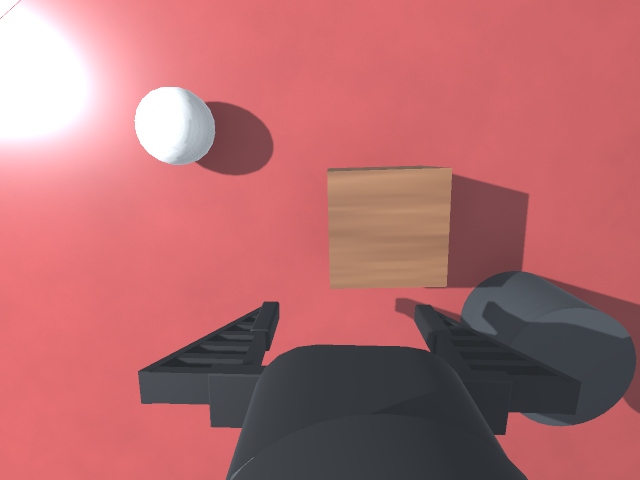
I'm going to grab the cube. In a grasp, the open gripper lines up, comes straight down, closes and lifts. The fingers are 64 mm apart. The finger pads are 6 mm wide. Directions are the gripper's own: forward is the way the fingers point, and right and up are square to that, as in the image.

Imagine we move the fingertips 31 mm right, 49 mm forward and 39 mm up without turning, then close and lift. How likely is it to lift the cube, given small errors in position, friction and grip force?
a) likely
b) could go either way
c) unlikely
c

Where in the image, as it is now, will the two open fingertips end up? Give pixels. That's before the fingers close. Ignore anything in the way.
(342, 215) and (453, 217)

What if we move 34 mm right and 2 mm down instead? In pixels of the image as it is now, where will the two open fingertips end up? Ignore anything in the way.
(350, 315) and (486, 317)

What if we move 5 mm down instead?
(279, 319) and (413, 322)

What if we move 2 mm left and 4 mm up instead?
(274, 302) and (410, 305)
